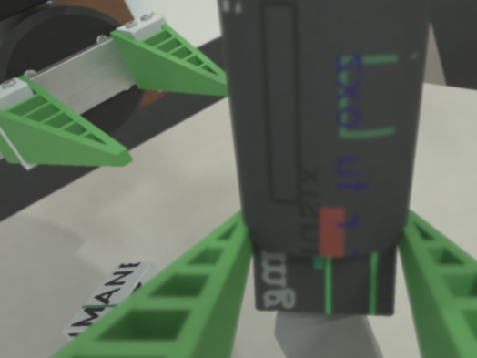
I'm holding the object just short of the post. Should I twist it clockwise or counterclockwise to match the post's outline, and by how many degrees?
Counterclockwise, 3.8 degrees.

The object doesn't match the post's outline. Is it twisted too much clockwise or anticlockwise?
clockwise

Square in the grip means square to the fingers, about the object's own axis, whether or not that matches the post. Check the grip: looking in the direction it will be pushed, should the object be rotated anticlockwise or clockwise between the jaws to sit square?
It should be rotated anticlockwise between the jaws.

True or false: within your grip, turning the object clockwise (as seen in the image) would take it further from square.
True

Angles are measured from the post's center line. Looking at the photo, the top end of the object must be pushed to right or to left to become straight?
left

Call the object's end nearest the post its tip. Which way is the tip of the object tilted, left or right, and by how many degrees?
Left, 20.5 degrees

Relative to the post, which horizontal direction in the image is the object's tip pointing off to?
Left

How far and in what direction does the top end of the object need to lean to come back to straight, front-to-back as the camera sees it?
3.4° toward the camera

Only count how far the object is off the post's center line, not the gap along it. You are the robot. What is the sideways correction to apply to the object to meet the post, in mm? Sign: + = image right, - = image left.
-4.2 mm

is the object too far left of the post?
no

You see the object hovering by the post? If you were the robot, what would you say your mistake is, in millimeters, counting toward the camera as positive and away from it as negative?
+4.0 mm
